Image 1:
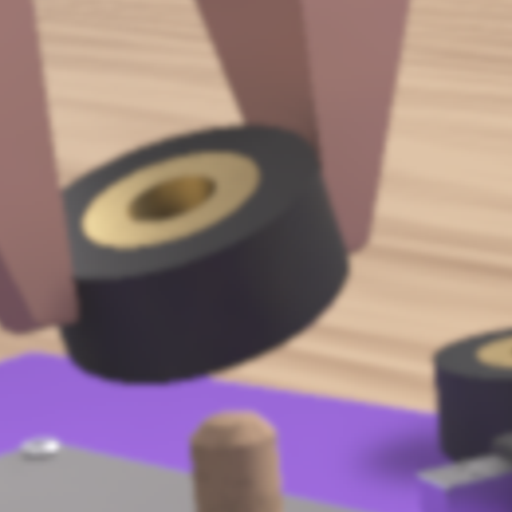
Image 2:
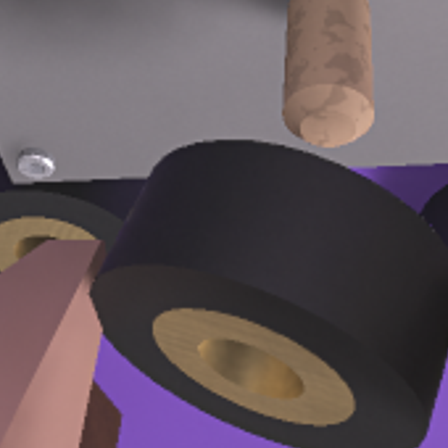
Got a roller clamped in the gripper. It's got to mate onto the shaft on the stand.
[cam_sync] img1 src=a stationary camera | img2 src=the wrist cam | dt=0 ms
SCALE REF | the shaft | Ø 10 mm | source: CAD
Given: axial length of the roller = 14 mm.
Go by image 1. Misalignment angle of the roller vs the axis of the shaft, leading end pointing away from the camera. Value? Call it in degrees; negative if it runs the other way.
+14
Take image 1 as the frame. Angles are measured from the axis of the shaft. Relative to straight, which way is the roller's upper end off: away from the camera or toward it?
Its upper end is off toward the camera.
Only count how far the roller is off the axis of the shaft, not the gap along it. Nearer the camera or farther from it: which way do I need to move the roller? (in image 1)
Farther from it.
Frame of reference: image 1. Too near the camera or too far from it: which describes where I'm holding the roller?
Too near the camera.
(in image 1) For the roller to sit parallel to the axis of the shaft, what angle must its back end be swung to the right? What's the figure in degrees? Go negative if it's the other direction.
+12
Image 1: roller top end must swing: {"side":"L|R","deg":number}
{"side":"R","deg":12}
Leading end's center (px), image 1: (209, 308)
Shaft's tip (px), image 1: (230, 417)
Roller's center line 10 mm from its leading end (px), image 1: (182, 230)
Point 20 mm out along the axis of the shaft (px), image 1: (214, 243)
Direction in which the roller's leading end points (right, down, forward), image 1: [0.27, 0.83, 0.49]
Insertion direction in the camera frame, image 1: [0.08, 0.96, 0.26]
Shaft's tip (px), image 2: (328, 129)
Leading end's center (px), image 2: (302, 240)
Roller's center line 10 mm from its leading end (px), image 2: (266, 329)
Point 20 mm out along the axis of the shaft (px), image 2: (326, 291)
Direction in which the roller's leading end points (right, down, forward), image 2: [0.36, -0.69, 0.63]
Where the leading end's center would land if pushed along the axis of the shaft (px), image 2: (305, 138)
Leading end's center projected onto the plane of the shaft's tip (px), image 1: (220, 424)
